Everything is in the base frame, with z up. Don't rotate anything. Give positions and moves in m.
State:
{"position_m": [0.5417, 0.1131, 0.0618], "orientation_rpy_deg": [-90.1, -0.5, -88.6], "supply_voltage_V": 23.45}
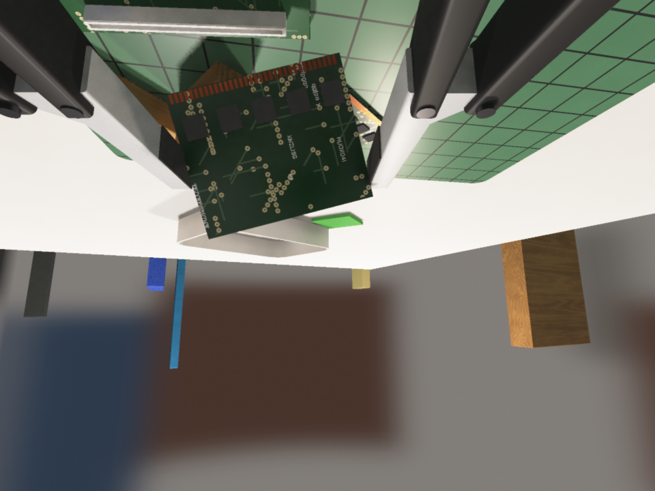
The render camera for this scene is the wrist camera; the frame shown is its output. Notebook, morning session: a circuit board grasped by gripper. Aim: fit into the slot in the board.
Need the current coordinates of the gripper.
[0.5417, 0.1131, 0.0618]

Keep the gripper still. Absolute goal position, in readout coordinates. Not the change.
[0.5417, 0.1131, 0.0618]

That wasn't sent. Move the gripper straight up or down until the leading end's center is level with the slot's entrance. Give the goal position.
[0.5417, 0.1131, 0.0498]
